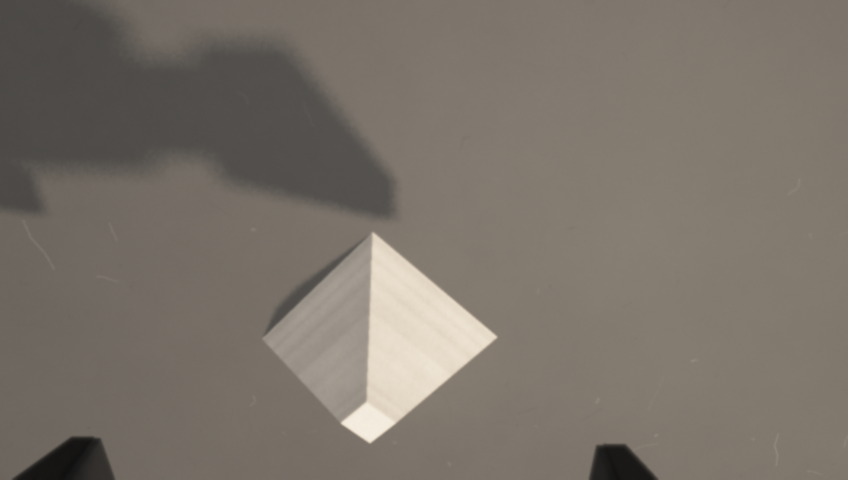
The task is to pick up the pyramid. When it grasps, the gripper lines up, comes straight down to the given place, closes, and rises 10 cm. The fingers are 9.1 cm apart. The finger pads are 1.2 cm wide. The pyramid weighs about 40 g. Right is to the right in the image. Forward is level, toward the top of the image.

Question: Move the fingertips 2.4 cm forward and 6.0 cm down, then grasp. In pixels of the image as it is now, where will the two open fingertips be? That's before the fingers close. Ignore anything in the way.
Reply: (204, 214) and (544, 219)

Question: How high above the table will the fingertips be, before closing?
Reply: 1.1 cm

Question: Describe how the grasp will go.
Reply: The fingers miss it, and close on air.
